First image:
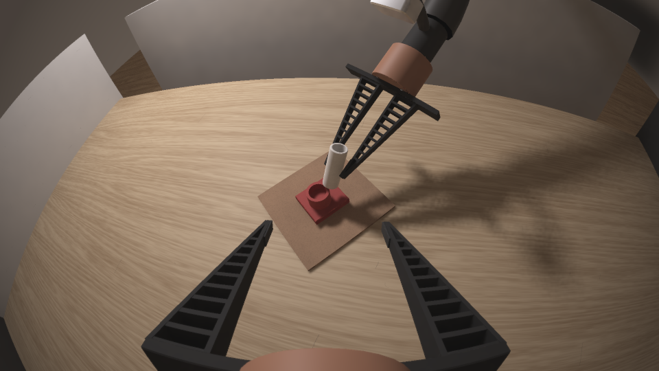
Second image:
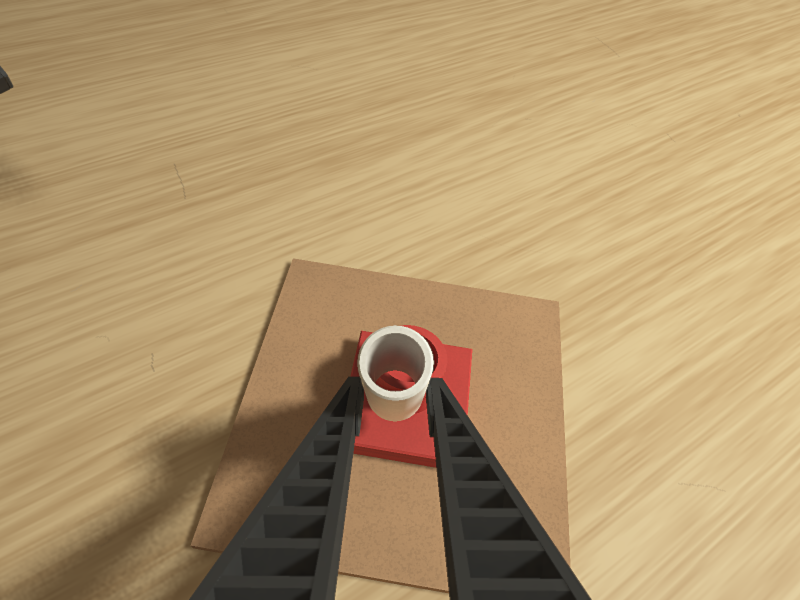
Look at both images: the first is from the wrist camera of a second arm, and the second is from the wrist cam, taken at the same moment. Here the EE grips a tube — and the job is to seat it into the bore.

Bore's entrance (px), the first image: (317, 191)
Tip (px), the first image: (330, 183)
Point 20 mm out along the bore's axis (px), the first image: (314, 181)
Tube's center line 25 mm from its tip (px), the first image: (334, 167)
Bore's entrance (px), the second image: (409, 356)
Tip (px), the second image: (395, 392)
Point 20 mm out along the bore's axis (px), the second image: (414, 326)
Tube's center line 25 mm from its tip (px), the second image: (395, 380)
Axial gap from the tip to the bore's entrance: 4 mm
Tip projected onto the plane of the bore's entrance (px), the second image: (394, 397)
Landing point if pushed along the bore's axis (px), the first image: (331, 184)

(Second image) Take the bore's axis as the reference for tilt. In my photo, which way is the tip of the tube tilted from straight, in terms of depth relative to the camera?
Away from the camera

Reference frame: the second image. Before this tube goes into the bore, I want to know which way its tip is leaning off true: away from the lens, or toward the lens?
Away from the lens

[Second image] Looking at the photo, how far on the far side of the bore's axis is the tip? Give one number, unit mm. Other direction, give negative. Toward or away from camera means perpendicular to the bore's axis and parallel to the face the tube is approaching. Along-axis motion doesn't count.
-18

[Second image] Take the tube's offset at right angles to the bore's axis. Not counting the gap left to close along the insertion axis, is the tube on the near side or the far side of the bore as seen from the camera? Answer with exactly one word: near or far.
near
